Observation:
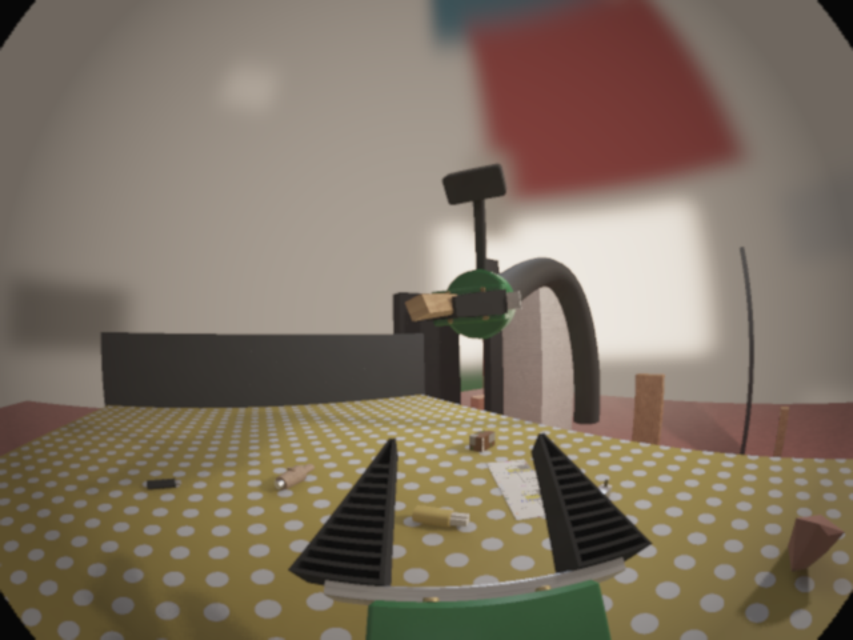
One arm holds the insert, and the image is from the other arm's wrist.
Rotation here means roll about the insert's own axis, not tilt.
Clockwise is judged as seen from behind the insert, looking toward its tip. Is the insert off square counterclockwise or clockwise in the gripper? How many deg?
Clockwise, 19°
